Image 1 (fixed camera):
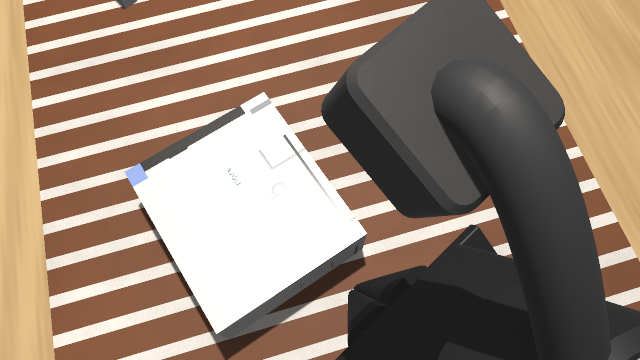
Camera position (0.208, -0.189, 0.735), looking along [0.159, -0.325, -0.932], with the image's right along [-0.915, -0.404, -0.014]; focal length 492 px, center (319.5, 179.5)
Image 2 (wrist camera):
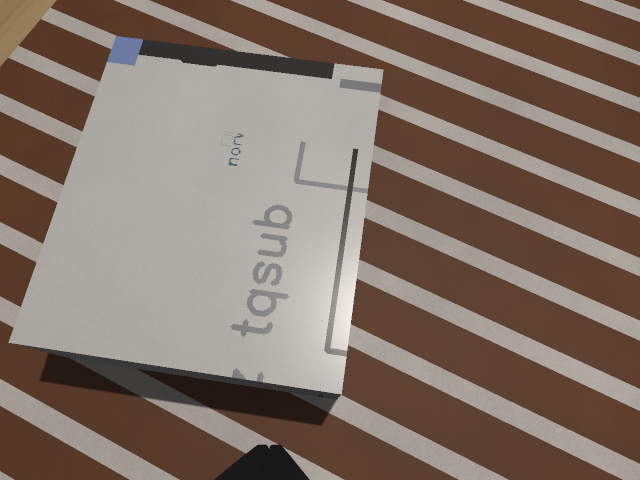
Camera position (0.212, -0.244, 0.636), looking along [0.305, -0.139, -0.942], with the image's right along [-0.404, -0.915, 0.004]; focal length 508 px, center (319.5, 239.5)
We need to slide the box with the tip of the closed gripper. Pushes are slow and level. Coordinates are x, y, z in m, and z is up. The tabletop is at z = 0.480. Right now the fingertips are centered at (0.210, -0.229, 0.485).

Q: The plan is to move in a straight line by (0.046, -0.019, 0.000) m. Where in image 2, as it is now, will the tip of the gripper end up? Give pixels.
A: (270, 278)

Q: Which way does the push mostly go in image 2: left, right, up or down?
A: up

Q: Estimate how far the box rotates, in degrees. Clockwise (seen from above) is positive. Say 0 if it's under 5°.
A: -11
